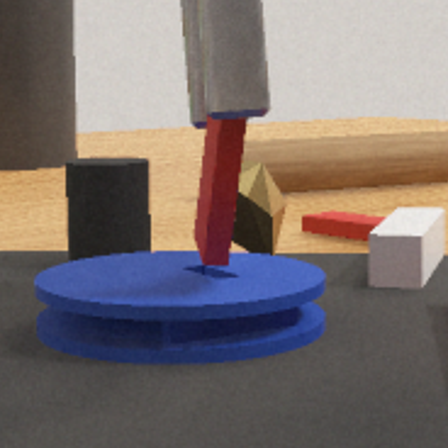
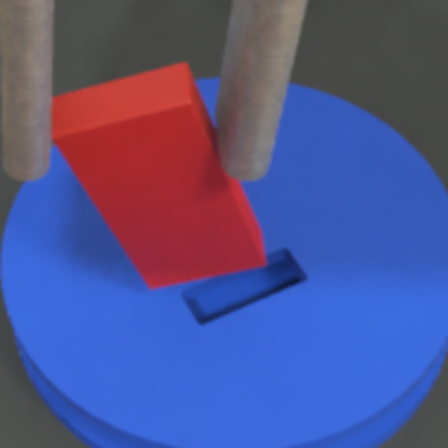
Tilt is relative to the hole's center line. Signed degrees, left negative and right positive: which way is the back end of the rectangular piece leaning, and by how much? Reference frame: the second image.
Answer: -13°
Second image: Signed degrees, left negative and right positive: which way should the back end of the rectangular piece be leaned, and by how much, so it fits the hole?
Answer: +13°
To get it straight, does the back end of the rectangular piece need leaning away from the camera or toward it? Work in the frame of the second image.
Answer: Away from the camera
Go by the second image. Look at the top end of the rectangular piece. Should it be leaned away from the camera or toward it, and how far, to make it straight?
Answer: Away from the camera, 6 degrees
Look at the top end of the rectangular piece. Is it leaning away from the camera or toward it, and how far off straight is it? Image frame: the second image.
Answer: Toward the camera, 6 degrees
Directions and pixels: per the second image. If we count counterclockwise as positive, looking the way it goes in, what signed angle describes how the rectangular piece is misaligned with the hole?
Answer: -22°
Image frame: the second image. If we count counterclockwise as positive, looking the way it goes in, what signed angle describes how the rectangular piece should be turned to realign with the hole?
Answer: 22°
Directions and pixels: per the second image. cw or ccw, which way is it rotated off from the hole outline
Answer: cw
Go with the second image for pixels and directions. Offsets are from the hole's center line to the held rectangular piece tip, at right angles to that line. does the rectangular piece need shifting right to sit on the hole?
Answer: yes
